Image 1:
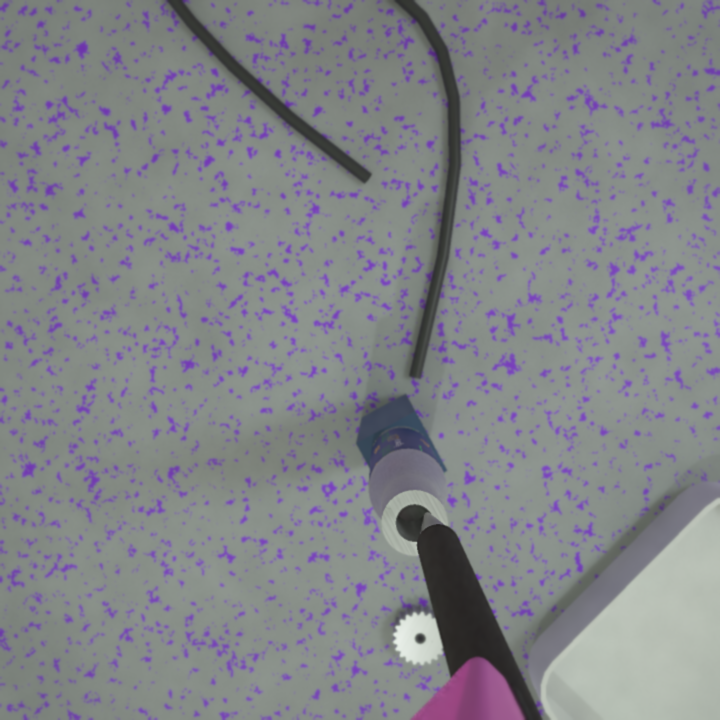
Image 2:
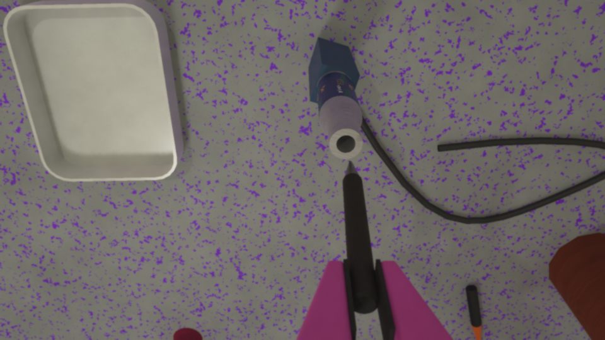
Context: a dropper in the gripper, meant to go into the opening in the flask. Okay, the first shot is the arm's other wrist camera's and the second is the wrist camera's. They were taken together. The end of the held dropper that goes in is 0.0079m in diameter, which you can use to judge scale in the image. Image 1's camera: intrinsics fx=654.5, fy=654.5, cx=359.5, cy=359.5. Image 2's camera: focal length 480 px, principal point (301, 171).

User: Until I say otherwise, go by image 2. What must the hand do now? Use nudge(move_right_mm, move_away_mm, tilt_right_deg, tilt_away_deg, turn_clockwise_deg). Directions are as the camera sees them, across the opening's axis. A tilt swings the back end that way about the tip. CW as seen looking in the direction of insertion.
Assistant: nudge(-0.4, -5.2, 3, 1, 0)
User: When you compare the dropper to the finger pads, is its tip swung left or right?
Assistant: right
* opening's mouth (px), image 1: (414, 523)
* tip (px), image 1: (427, 515)
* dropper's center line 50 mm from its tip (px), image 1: (462, 613)
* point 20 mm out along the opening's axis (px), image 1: (419, 548)
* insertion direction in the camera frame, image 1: [0.03, -0.03, 1.00]
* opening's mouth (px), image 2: (345, 144)
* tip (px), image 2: (350, 162)
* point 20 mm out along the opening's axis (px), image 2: (349, 161)
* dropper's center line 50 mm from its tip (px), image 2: (356, 219)
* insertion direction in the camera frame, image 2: [0.00, -0.45, 0.89]
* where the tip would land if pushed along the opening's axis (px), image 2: (348, 153)
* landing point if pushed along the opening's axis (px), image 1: (424, 504)
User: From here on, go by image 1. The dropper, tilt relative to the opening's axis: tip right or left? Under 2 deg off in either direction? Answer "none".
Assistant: none
